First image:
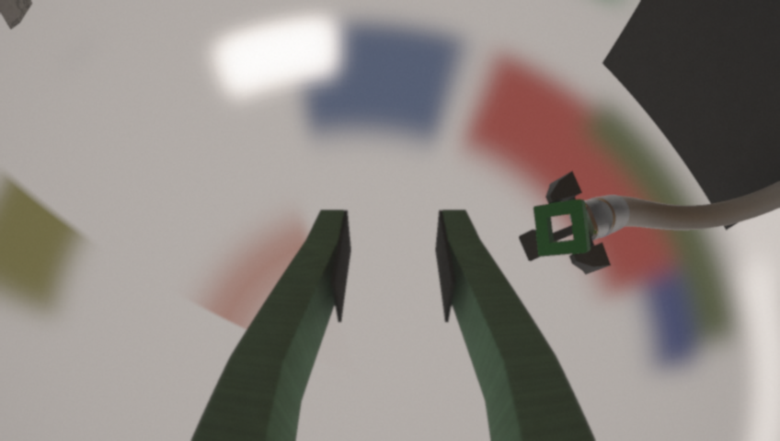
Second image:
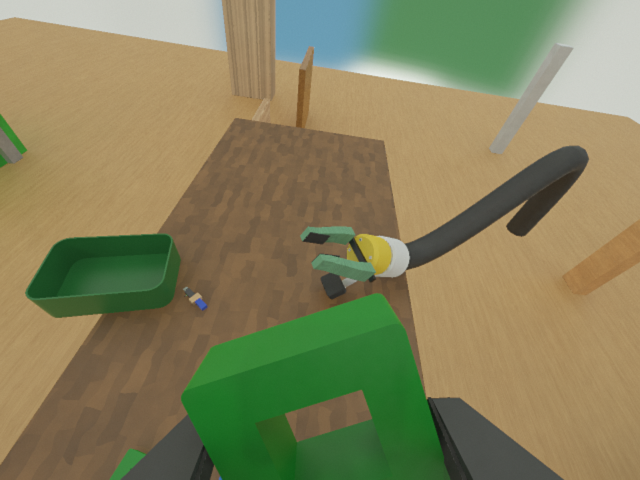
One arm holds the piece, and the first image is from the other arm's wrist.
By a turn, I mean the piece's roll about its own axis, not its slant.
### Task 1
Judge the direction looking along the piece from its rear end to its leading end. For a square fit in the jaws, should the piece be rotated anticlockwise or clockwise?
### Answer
Clockwise

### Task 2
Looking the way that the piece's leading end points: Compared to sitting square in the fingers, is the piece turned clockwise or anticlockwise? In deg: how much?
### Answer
16.0 deg anticlockwise
